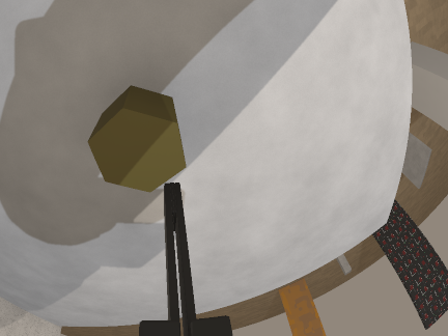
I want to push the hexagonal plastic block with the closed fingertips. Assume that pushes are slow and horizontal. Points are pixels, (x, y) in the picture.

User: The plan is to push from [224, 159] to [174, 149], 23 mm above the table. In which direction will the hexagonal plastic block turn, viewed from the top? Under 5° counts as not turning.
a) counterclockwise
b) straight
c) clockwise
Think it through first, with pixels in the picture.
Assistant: In the picture, it goes mostly left.
The center of mass is at [140, 137]. Projected to the push's height, it's at [139, 141].
The push's line passes through the center of mass.
Pushing left, through the center of mass, slides it with almost no turn.
Answer: b
